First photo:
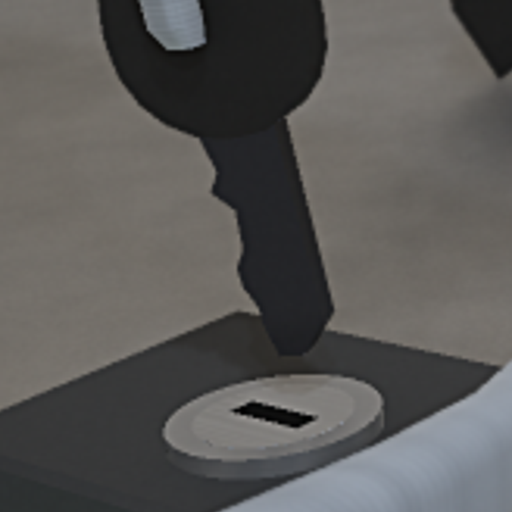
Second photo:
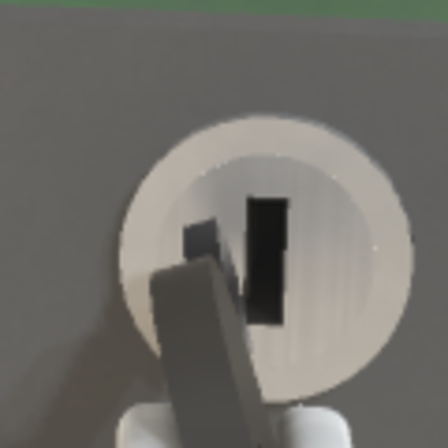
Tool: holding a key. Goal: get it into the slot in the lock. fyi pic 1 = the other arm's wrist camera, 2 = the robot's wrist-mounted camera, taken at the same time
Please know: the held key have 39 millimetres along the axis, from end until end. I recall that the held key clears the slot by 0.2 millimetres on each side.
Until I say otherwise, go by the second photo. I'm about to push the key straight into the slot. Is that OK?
No. Tilt the key's back end 5 degrees left and 5 degrees up in the image, pivoting on its tip. Twist it 18 degrees clockwise, as seen from its back end. Shift the key 3 mm right and 1 mm down in the image. Then slide it straight in.
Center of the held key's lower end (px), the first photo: x=297, y=350
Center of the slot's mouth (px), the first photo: x=274, y=415
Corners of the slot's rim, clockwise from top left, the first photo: x=229, y=412, x=251, y=401, x=319, y=418, x=297, y=429
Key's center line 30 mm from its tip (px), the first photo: x=211, y=19
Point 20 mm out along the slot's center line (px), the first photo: x=246, y=193
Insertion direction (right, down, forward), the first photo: [0.06, 0.96, 0.26]
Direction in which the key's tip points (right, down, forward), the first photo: [0.18, 0.94, 0.28]
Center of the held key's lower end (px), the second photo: x=216, y=266
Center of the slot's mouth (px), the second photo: x=265, y=261
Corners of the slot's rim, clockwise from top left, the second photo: x=246, y=196, x=288, y=198, x=283, y=326, x=241, y=324
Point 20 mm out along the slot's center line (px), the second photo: x=250, y=343
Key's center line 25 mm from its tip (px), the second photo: x=230, y=414
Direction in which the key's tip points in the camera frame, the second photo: [0.02, -0.31, 0.95]
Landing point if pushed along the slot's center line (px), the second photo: x=221, y=248
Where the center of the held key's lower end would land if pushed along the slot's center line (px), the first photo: x=303, y=405
